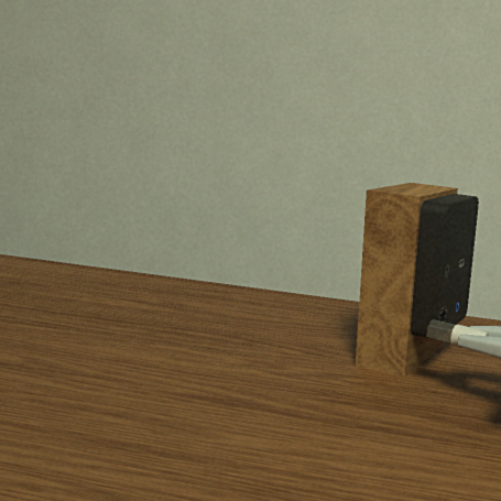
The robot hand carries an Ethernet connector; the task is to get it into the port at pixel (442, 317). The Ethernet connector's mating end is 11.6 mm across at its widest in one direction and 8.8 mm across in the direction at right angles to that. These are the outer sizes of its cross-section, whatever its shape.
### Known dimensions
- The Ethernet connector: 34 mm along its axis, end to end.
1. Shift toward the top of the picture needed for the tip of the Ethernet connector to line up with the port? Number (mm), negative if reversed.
8.4

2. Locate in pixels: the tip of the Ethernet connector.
(430, 329)

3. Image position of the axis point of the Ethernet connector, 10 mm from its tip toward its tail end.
(446, 332)

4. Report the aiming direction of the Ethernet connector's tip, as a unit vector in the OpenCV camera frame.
[-0.92, -0.22, 0.32]

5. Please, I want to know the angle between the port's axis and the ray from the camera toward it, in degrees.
73

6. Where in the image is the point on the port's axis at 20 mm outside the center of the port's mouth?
(473, 322)

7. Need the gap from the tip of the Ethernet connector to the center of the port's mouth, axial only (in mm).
1.6

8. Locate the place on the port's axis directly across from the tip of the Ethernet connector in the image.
(445, 317)

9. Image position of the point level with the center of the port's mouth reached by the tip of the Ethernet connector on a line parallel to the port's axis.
(427, 328)

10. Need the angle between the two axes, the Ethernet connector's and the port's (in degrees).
3
